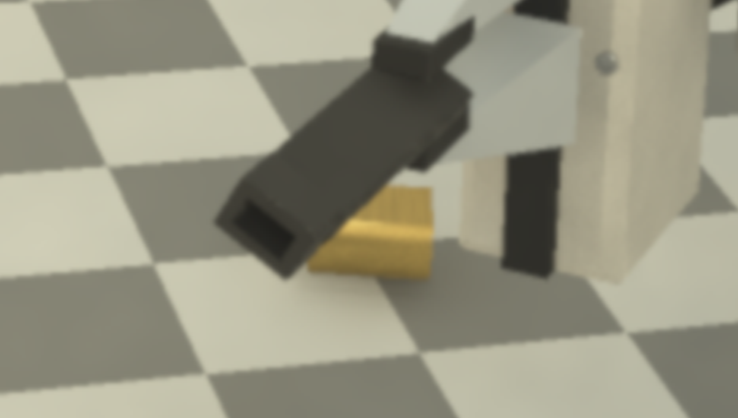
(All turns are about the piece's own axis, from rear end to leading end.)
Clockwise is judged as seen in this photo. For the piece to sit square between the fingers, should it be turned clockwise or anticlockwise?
anticlockwise
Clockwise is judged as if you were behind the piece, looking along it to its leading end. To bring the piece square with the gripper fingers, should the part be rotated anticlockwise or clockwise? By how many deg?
clockwise, 28 deg
